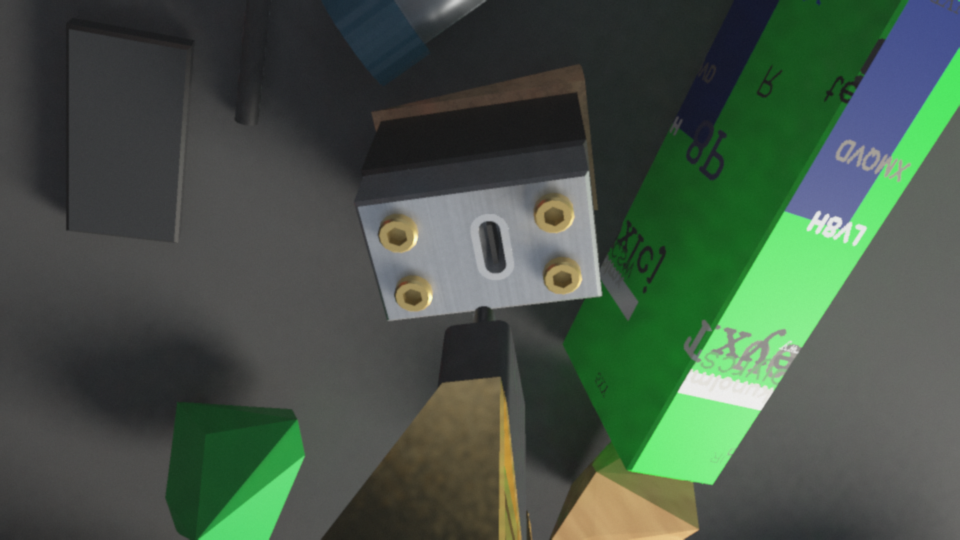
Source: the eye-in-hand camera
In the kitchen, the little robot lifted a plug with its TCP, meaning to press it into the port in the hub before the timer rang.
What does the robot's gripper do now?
It's lined up and straight, so slide it straight in.
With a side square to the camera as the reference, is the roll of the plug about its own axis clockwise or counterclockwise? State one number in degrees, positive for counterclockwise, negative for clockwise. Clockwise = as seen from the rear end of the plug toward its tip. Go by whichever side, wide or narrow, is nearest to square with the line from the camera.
12
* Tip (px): (487, 332)
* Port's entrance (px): (492, 247)
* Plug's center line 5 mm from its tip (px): (486, 357)
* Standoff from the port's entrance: 21 mm
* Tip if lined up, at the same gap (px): (488, 331)
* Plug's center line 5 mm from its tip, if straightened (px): (486, 357)
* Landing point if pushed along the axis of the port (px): (492, 247)
